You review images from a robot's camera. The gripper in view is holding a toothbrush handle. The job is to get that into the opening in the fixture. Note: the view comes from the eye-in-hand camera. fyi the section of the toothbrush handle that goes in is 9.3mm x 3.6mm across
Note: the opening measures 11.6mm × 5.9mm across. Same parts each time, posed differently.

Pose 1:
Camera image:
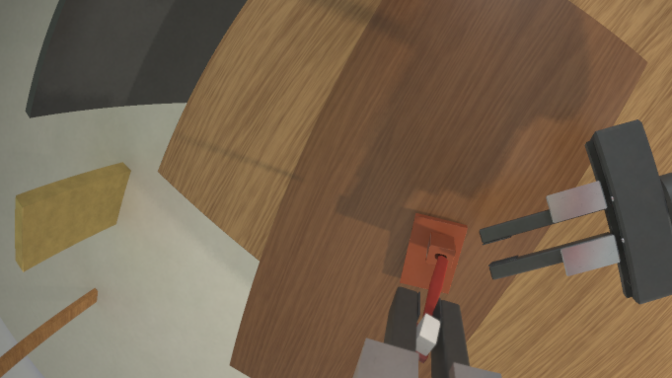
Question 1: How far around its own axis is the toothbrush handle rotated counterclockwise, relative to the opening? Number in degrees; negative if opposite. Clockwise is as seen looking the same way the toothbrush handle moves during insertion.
-17
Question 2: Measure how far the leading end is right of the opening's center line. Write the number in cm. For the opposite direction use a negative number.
0.27
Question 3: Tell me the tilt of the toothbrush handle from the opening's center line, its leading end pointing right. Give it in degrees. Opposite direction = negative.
6
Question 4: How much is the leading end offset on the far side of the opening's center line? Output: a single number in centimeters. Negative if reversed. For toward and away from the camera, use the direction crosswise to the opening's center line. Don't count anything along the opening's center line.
-0.86
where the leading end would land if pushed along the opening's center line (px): [443, 248]

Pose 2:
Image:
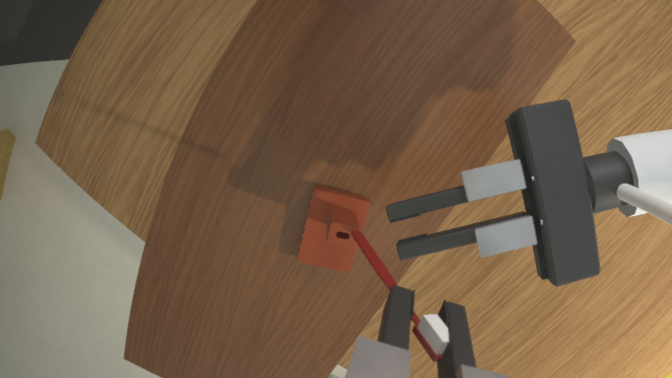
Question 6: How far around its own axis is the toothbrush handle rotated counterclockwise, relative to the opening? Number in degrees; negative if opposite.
0
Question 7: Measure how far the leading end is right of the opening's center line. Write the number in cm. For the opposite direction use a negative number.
1.00
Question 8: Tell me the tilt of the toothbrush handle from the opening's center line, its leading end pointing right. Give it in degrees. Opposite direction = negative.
-14
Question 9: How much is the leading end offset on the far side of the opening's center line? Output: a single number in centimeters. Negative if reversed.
-0.82
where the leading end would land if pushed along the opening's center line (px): [353, 225]

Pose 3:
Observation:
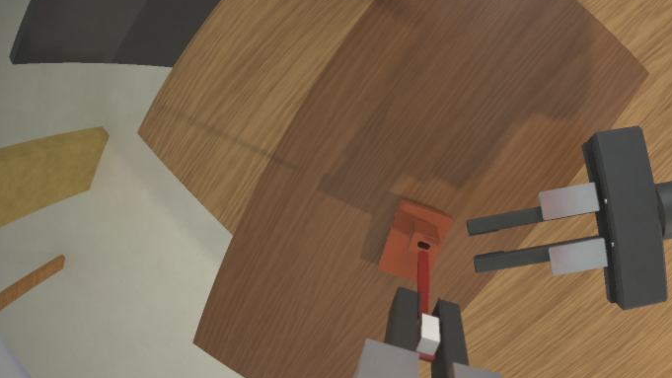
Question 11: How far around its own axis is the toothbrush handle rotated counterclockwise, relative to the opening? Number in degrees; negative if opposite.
0
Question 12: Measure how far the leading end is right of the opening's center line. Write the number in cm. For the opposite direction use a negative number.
0.00
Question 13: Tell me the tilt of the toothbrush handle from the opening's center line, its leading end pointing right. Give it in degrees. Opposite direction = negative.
0
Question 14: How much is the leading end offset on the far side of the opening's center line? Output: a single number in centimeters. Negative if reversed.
0.00
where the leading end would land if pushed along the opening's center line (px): [423, 245]

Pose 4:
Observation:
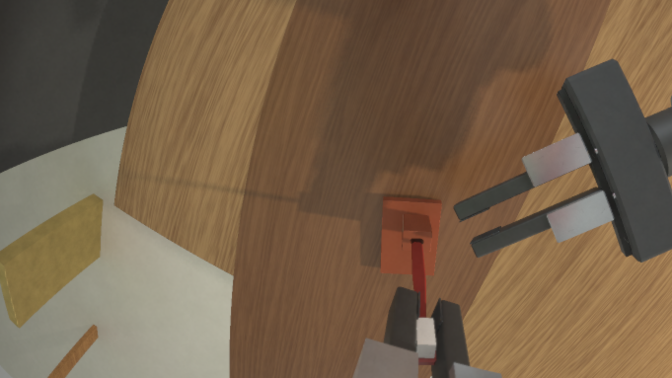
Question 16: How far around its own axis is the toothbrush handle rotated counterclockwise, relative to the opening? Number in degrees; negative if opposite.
0
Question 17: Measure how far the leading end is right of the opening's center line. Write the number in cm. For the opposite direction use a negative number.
-0.01
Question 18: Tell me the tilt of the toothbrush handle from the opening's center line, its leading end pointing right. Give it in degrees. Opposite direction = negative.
0
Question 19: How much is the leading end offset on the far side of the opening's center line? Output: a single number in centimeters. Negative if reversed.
0.08
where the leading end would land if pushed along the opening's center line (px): [416, 242]

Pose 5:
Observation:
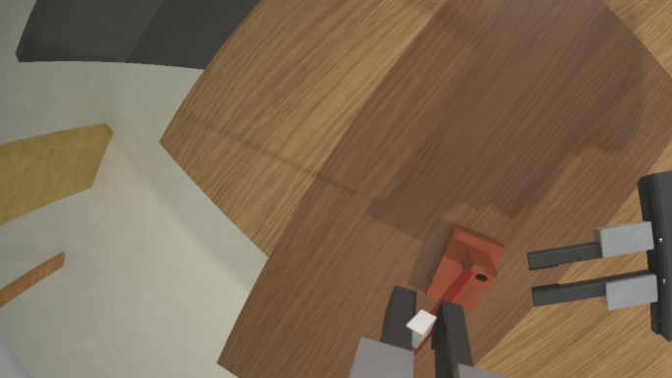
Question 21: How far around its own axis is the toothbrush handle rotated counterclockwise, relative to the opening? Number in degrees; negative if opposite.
1
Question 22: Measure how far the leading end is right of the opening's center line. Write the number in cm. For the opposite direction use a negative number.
-0.77
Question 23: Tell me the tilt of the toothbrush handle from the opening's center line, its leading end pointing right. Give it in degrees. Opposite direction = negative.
17
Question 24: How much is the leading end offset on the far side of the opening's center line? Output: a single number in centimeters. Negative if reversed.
-1.18
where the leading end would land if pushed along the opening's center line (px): [469, 268]

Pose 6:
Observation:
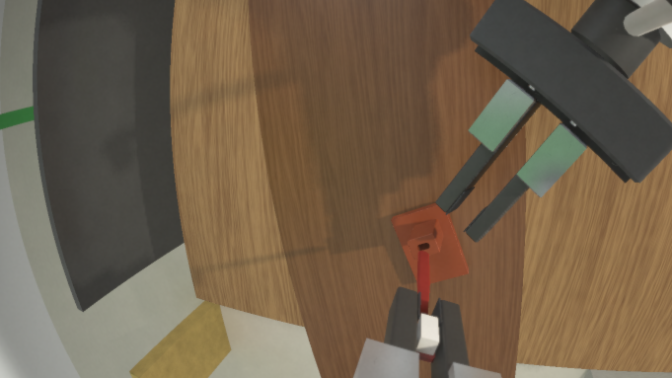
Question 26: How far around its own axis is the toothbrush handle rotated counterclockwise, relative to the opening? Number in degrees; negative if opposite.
-38
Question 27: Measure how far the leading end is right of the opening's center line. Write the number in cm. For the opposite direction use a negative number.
0.17
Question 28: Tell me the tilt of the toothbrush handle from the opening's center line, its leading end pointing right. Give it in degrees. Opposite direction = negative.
-7
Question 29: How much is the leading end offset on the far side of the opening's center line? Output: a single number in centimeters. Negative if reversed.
0.11
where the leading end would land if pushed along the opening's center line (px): [424, 248]

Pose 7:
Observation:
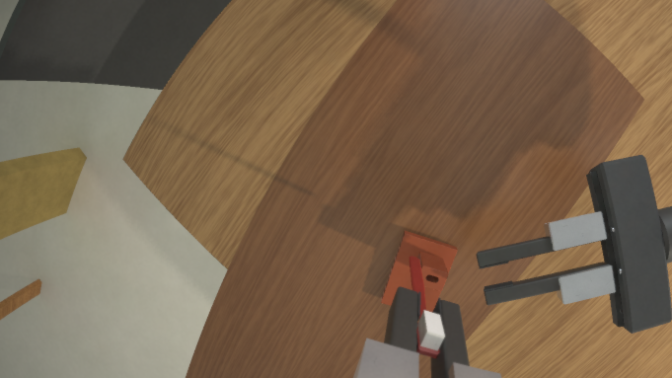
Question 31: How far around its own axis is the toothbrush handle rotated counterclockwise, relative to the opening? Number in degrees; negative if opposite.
-2
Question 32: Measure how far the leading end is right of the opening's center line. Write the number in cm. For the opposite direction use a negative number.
-1.16
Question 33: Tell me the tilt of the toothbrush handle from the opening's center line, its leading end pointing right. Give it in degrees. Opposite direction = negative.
0
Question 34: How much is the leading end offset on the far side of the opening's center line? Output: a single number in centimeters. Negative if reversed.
-2.23
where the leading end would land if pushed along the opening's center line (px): [414, 257]

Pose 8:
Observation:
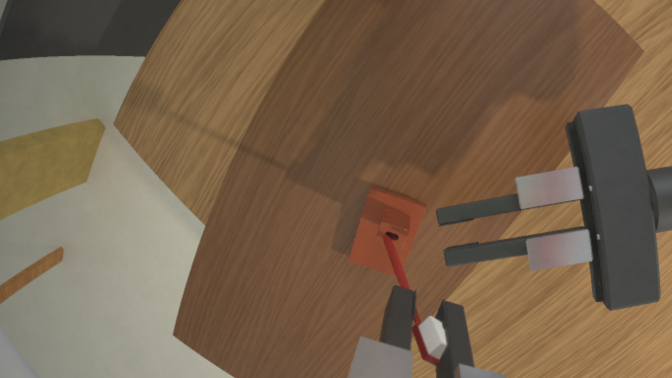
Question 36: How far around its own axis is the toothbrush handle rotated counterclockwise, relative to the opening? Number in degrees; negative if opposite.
-25
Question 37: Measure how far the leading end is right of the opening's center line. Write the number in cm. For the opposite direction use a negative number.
-0.38
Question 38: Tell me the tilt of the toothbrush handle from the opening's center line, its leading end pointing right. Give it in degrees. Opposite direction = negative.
-17
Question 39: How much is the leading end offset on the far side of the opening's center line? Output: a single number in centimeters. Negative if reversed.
0.13
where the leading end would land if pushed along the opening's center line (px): [386, 236]
